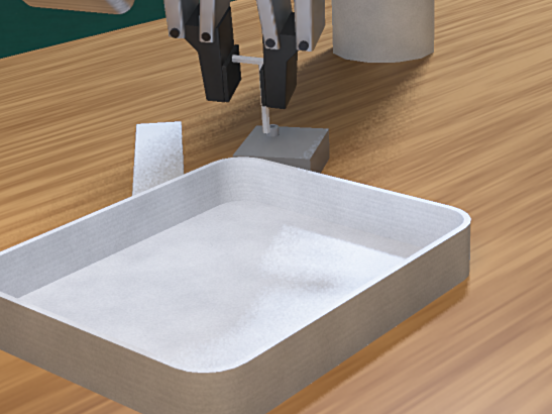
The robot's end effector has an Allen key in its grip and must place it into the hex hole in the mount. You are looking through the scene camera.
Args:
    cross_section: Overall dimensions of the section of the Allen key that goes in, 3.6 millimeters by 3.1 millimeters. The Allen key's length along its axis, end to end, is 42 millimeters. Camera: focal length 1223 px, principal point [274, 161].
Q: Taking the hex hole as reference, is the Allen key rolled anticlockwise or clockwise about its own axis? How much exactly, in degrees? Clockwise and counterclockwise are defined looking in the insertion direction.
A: Can't tell exactly from this view: somewhere between 15 degrees clockwise and 47 degrees anticlockwise. I'd look again from closer, or from another side.

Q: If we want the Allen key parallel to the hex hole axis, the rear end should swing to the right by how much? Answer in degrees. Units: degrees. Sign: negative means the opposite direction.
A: 1

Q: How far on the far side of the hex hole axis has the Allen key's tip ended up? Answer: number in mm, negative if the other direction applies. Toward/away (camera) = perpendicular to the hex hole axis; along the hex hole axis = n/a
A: -10.3

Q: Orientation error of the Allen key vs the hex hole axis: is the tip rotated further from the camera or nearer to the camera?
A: Further

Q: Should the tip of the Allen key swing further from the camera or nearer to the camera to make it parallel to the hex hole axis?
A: Nearer

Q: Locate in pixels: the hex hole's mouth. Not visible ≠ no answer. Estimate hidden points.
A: [272, 126]

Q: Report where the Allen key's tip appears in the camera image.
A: [266, 131]

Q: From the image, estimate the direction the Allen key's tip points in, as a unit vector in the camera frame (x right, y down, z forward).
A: [0.05, 0.80, 0.59]

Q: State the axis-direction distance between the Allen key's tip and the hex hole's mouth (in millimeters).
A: 0.6

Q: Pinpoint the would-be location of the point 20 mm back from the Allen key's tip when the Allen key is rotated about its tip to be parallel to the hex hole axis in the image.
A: [264, 92]

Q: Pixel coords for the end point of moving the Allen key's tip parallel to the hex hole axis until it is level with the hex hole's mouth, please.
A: [266, 133]
